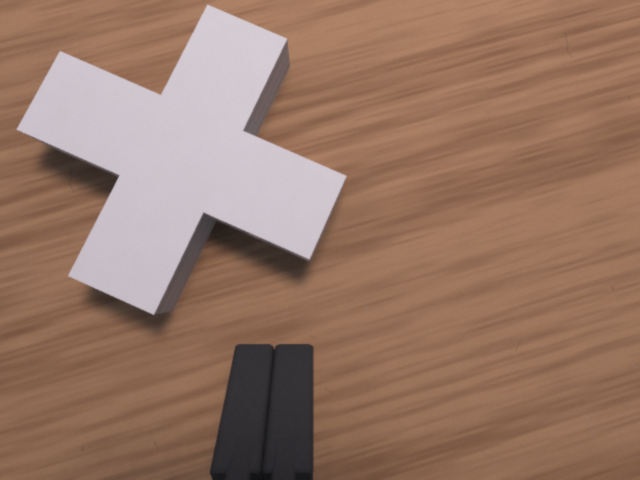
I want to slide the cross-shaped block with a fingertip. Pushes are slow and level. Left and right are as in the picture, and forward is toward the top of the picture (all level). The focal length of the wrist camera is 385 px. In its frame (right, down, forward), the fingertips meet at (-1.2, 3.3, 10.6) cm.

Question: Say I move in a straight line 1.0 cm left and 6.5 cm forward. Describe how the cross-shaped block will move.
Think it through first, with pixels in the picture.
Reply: The push goes from (275, 360) to (244, 134).
In the picture, it goes mostly up.
The center of mass is at (189, 160).
The push's line passes right of the center of mass.
Pushing up, right of the center of mass, turns it counterclockwise.
Answer: It slides, and turns counterclockwise by about 30° (seen from above).
